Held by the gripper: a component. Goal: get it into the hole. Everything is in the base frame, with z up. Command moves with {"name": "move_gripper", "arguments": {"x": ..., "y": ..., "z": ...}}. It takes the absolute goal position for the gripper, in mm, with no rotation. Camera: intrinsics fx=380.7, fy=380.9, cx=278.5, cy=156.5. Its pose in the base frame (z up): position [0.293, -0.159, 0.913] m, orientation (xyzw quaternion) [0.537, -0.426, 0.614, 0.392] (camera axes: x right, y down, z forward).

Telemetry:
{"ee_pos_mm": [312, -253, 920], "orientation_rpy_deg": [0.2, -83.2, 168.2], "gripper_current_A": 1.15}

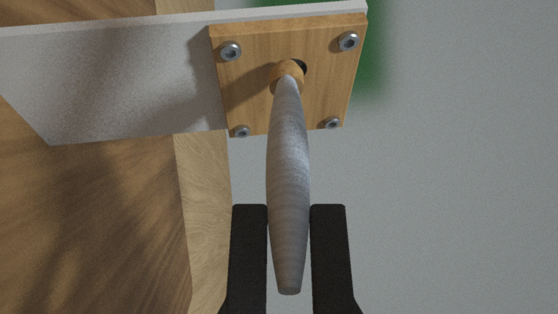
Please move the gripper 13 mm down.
{"name": "move_gripper", "arguments": {"x": 312, "y": -253, "z": 907}}
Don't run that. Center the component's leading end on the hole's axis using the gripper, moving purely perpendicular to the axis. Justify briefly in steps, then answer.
Now at [312, -253, 920]
Move by [-1, -5, 2]
x: 312 - 1 = 311
y: -253 - 5 = -258
z: 920 + 2 = 922
Answer: {"name": "move_gripper", "arguments": {"x": 311, "y": -258, "z": 922}}
